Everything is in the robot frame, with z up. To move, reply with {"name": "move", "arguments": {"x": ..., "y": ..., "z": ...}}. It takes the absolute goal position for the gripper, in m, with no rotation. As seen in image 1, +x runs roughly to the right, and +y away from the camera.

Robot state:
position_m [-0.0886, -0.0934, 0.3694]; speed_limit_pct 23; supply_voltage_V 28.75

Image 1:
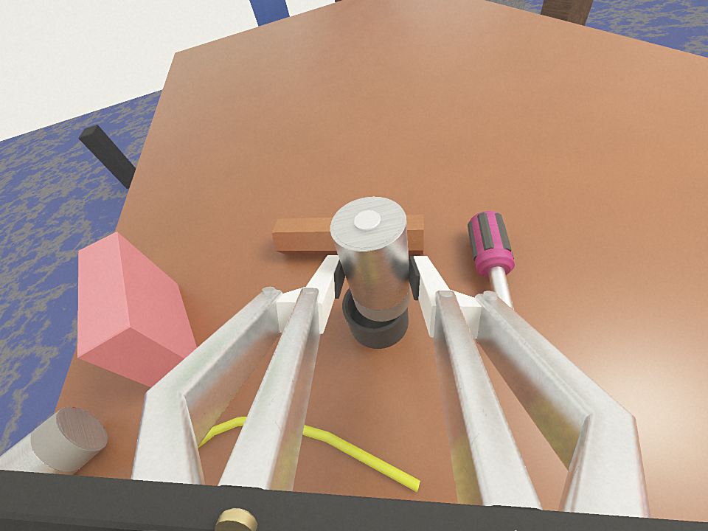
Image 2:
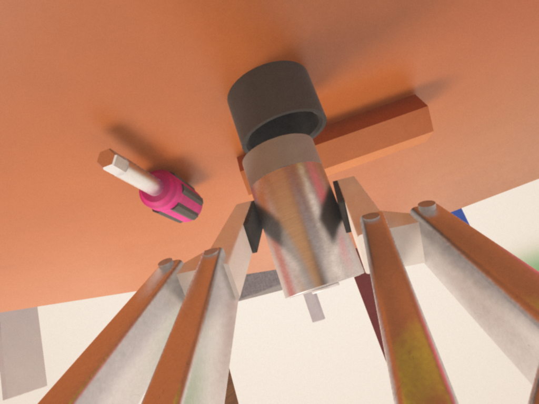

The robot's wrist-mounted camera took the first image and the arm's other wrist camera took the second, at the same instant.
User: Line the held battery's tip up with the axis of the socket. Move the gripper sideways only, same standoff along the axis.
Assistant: {"name": "move", "arguments": {"x": -0.0940, "y": -0.0919, "z": 0.3694}}

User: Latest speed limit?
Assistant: 23%
